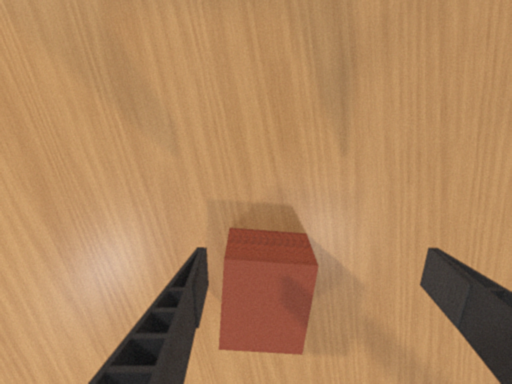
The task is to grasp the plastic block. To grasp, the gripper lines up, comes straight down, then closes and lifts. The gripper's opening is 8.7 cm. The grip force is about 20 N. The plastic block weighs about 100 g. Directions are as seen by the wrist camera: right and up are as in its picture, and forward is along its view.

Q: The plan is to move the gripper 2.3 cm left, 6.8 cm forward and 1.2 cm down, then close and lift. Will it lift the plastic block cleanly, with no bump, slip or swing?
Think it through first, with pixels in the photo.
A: Open fingertips: (188, 258) and (325, 258)
Their height above the table: 0.9 cm
Way in: clear.
The fingers overlap it by 2.9 cm from their tips.
Width at the pads: 4.9 cm
Once gripped, the pads press on it head-on.
Weight: about 100 g
Center of mass: (264, 288), 1.5 cm horizontally from the middle of where it's gripped
The pads can hold that.
Answer: Yes

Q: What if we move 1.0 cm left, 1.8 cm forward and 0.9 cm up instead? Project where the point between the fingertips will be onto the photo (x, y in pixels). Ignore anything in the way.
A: (286, 237)

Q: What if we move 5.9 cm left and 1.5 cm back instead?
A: (155, 277)

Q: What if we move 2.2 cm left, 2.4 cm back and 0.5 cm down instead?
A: (264, 301)

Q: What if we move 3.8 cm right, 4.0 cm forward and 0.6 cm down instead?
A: (371, 259)

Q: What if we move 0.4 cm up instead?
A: (316, 255)

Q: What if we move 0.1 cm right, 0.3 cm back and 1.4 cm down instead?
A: (321, 303)

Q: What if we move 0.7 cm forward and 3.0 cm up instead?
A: (312, 192)
